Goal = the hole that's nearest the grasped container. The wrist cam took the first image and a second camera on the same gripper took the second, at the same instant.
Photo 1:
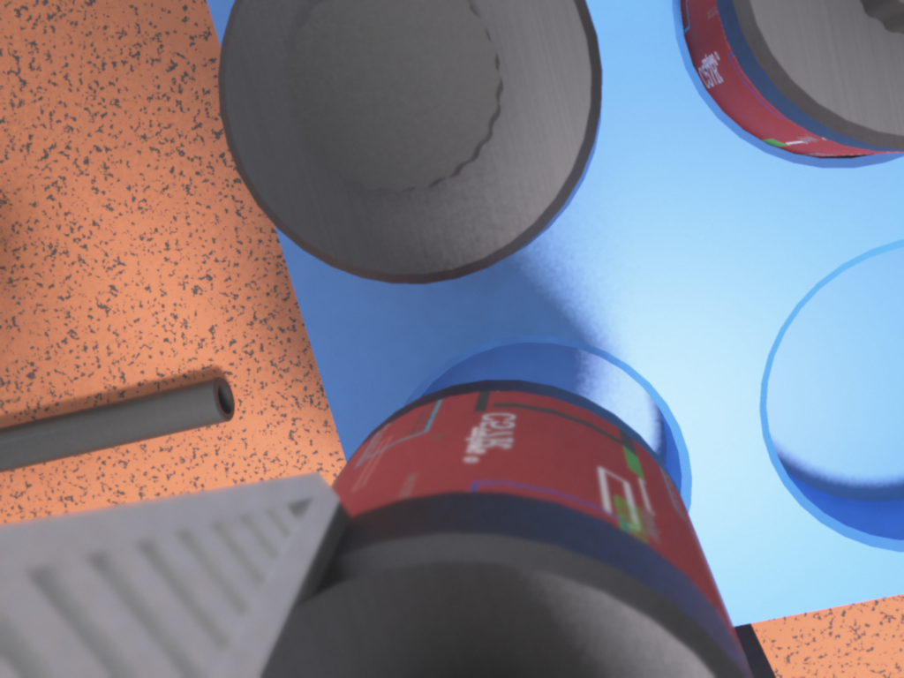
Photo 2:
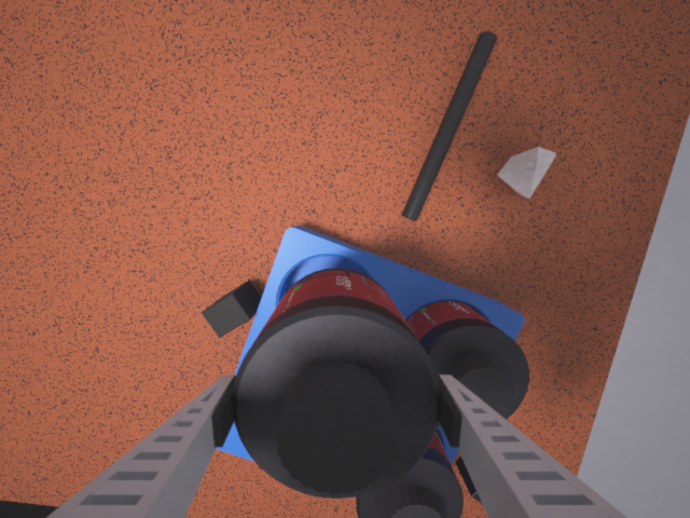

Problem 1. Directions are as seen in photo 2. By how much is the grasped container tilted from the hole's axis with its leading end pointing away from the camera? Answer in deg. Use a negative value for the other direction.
1
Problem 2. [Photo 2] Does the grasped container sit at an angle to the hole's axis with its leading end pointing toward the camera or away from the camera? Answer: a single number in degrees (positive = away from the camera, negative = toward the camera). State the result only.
1
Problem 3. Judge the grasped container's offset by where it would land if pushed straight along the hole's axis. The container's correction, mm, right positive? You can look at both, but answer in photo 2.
-5.9 mm
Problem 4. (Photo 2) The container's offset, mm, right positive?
5.9 mm
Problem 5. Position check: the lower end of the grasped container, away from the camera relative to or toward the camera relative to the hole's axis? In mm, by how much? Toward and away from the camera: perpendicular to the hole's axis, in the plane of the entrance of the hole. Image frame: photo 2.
toward, 2.3 mm
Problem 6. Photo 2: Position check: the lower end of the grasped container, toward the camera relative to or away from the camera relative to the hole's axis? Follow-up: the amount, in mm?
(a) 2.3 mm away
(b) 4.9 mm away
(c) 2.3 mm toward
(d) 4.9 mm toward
c
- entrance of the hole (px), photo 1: (534, 486)
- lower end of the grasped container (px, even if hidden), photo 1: (505, 552)
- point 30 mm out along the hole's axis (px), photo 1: (534, 541)
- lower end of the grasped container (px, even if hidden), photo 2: (336, 327)
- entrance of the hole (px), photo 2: (327, 305)
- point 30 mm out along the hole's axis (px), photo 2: (326, 322)
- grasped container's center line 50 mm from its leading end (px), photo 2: (336, 380)
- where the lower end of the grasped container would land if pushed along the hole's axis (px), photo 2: (336, 302)
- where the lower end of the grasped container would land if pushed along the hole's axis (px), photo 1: (512, 471)
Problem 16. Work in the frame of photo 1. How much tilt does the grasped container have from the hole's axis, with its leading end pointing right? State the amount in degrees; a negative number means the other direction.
1
